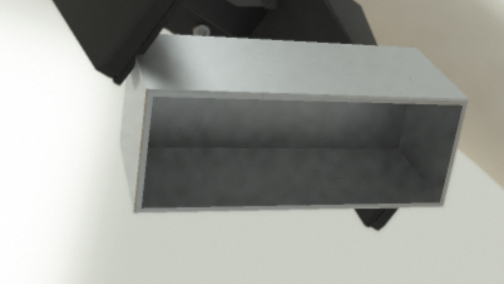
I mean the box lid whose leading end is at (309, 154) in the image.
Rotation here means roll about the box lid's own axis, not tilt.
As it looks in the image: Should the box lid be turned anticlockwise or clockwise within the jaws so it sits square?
clockwise
